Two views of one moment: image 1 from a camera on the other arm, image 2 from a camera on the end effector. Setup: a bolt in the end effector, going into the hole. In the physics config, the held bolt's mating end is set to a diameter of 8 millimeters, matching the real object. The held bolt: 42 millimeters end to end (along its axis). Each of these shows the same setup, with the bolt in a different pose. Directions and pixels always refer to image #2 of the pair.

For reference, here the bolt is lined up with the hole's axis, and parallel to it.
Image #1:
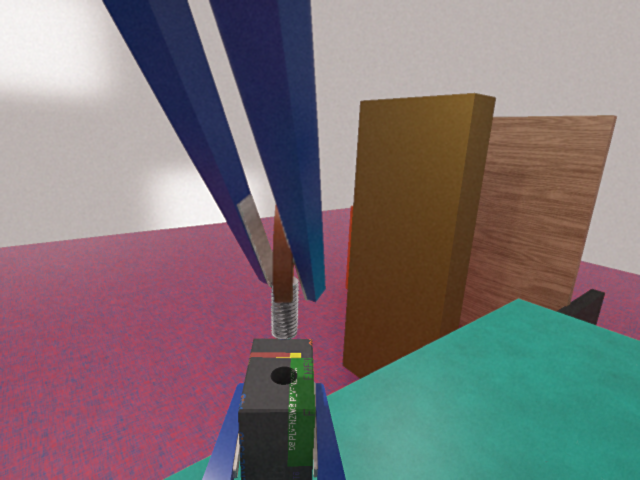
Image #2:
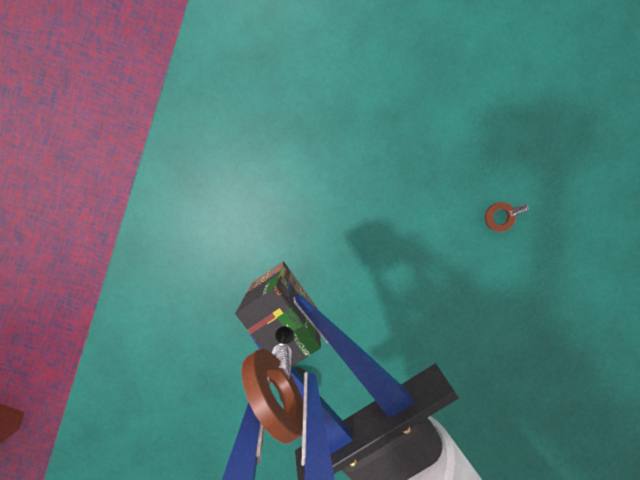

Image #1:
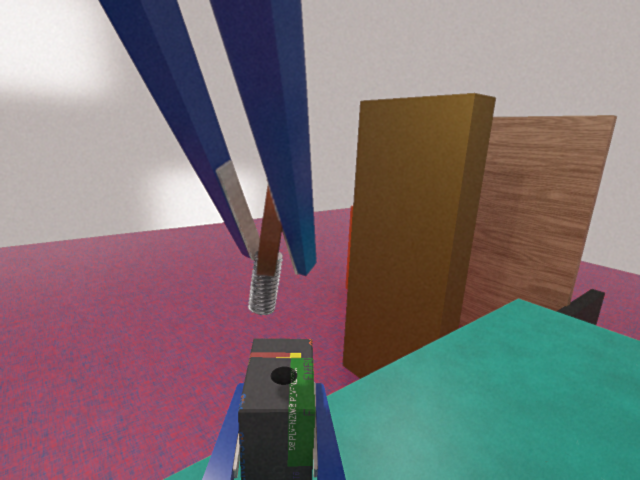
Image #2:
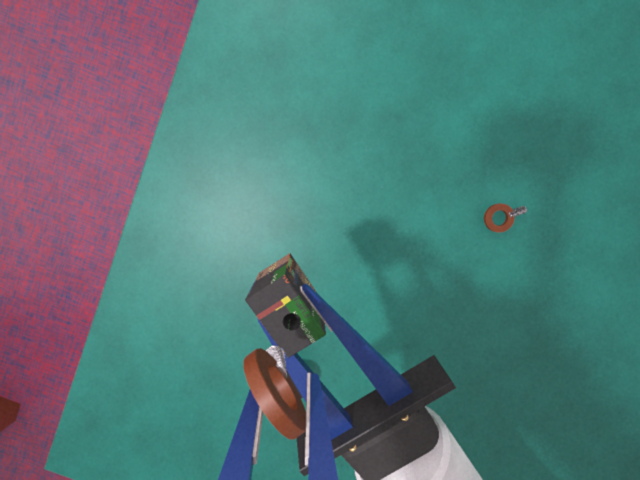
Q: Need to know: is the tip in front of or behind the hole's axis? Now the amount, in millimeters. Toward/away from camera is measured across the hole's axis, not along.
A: behind, 4.5 mm

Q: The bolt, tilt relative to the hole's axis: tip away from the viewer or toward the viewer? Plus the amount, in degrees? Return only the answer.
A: away, 4 deg

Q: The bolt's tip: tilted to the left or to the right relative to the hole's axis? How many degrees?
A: left, 6 deg

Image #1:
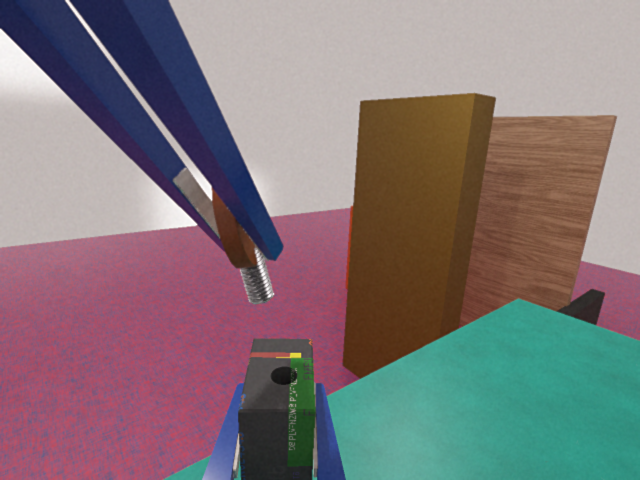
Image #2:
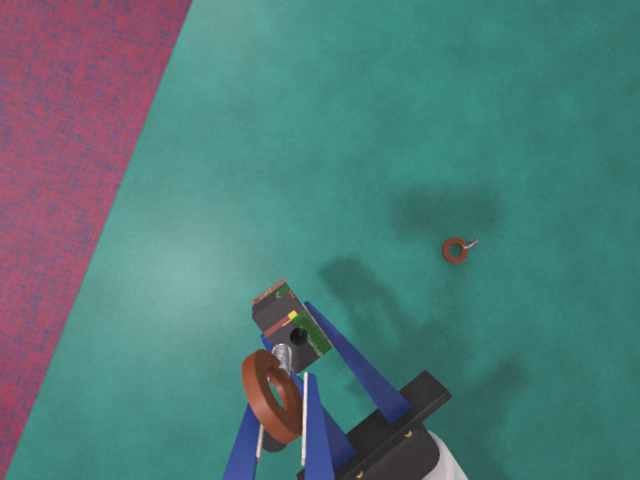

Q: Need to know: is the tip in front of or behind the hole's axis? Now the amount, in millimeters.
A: in front, 3.7 mm

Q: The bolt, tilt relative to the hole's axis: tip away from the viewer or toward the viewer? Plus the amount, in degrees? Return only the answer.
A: toward, 7 deg

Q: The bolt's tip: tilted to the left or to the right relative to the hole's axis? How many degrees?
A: right, 11 deg
